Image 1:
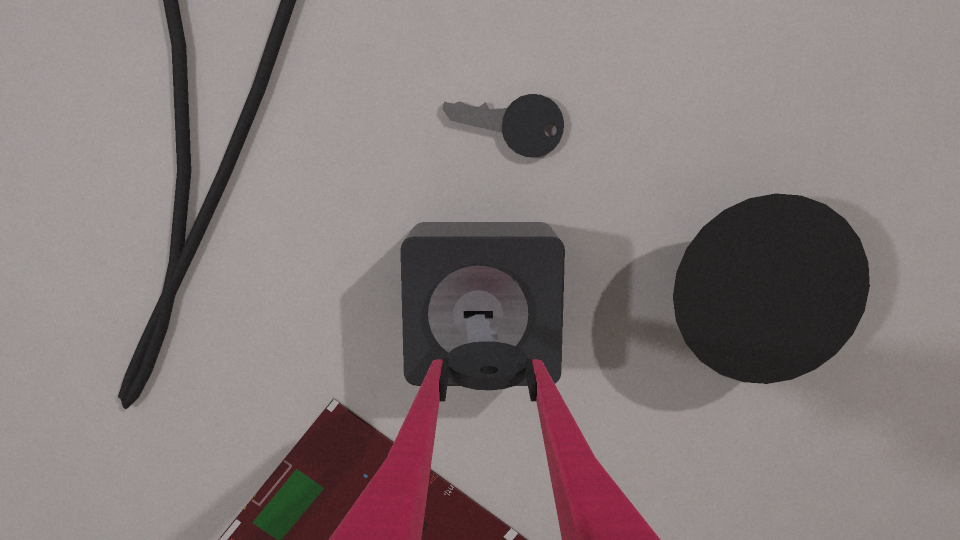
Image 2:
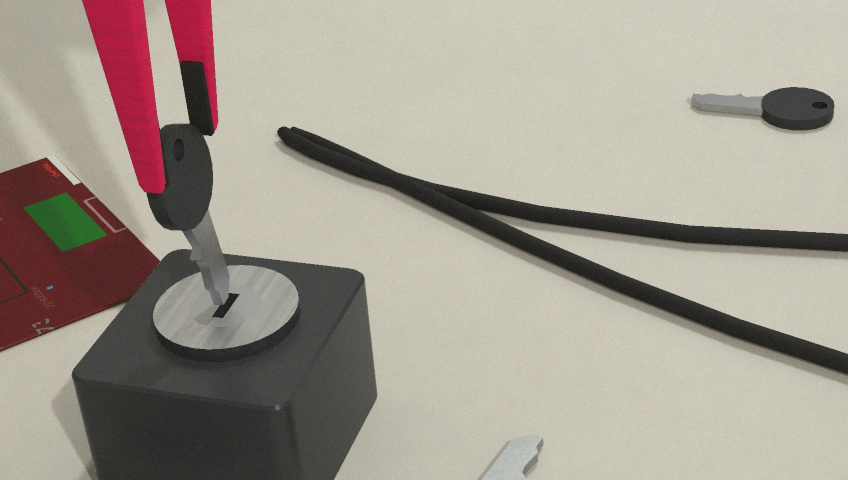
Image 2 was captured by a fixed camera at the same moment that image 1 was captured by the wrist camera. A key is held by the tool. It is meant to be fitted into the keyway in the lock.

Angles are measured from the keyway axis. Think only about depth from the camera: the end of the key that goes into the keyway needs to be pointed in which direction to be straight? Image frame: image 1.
Away from the camera
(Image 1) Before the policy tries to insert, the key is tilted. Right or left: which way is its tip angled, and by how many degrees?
Left, 3 degrees
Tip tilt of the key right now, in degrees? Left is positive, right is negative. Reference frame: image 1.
+3°
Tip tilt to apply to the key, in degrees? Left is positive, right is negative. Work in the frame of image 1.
-3°
